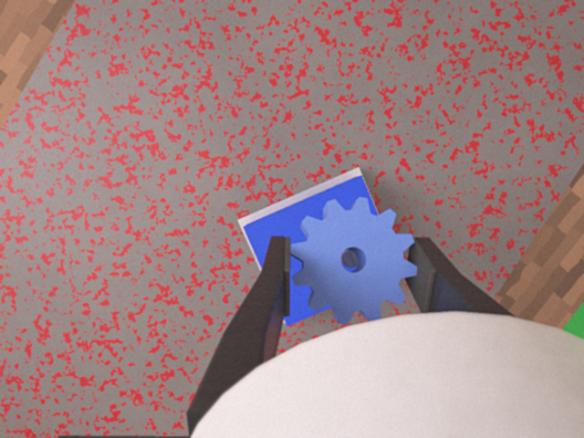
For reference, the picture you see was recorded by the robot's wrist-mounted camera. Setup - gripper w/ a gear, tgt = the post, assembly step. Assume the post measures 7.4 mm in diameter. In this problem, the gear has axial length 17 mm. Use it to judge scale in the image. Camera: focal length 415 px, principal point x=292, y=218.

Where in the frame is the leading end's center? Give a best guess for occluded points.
x=346, y=261
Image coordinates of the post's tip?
x=350, y=259
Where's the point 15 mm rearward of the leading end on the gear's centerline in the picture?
x=352, y=259
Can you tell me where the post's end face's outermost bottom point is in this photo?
x=350, y=268
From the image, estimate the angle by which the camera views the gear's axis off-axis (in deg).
8 degrees
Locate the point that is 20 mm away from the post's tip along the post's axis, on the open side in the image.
x=358, y=268
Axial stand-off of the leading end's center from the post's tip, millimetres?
Hard to tell when looking along the axis: probably 0 to 16 mm. A side view would help.
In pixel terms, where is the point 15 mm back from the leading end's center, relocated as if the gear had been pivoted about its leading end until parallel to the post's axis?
x=352, y=268
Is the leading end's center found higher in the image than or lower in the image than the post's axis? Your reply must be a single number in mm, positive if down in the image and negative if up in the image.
-0.6
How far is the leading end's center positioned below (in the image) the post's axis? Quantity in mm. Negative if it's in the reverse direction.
-0.6
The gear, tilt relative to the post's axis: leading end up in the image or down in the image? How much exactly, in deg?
down, 11 degrees
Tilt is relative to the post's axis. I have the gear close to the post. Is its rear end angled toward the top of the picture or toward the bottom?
Top
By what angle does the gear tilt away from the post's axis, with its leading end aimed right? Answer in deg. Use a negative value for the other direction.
0
